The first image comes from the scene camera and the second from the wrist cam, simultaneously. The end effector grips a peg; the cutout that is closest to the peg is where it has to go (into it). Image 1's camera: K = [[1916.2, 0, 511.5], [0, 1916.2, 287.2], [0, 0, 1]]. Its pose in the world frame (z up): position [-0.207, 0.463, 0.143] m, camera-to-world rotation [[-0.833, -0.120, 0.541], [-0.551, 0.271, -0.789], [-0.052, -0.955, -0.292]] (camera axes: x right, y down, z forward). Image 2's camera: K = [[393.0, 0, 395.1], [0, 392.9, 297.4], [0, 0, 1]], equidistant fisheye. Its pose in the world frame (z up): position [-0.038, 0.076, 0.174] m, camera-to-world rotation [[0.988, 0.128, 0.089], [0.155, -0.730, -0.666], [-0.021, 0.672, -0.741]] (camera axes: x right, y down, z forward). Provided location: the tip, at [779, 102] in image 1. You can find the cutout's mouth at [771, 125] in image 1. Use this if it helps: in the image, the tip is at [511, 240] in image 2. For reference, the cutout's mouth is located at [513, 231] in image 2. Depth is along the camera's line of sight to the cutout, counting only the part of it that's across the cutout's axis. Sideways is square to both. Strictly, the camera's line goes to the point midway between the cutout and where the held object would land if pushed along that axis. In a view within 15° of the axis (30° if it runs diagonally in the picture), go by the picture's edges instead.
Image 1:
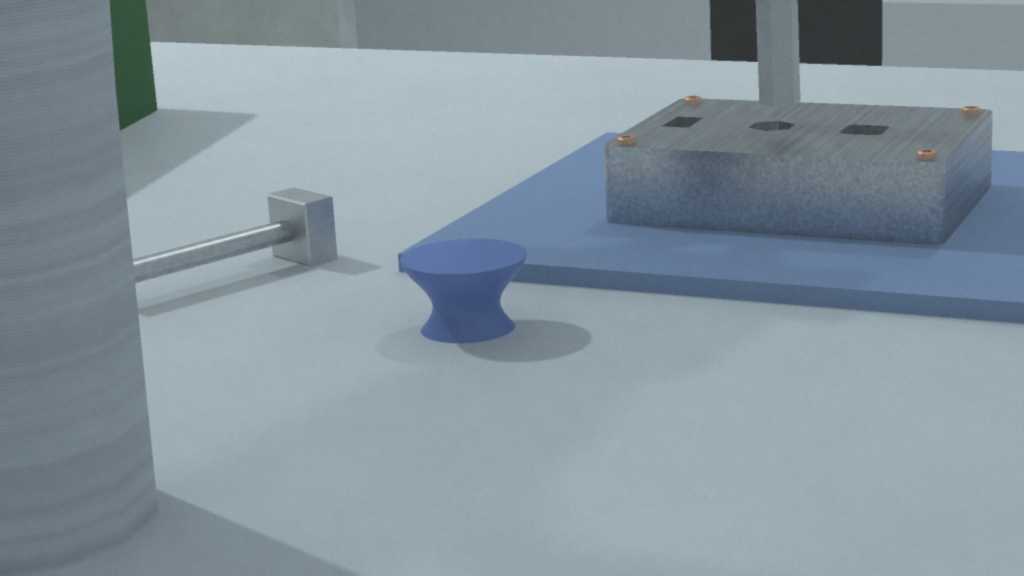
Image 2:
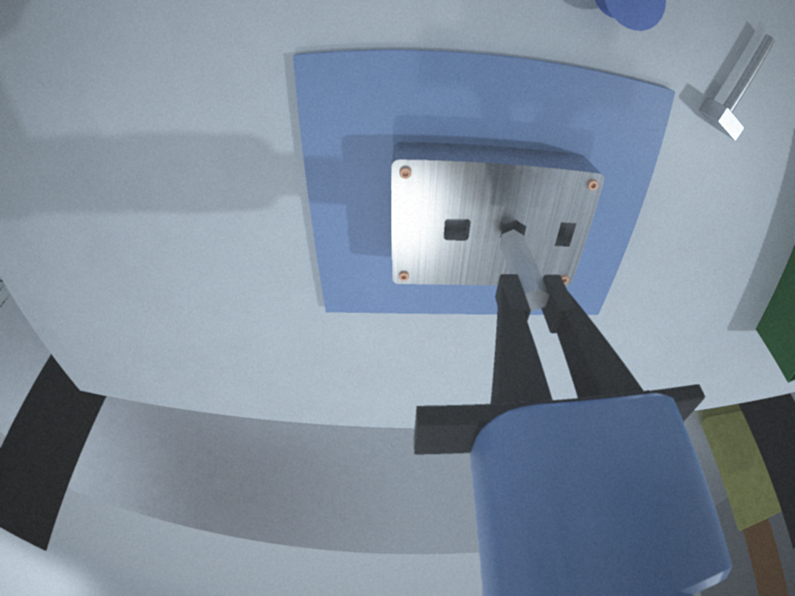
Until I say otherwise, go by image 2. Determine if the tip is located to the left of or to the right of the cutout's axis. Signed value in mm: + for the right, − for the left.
-2
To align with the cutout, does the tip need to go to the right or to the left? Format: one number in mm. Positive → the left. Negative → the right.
-2
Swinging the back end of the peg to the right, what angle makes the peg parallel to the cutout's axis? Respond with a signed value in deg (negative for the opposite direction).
-1
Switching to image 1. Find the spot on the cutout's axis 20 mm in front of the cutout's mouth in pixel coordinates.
[770, 54]
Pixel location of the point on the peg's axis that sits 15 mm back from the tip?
[778, 48]
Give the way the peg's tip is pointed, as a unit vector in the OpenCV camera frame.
[0.07, 0.96, 0.28]
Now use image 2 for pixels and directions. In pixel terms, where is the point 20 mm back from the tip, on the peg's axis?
[522, 268]
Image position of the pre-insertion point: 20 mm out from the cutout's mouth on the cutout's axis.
[523, 258]
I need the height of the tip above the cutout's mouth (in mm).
7
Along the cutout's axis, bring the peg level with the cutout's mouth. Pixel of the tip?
[508, 232]
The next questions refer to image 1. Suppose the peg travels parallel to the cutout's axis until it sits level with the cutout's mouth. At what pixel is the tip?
[780, 125]
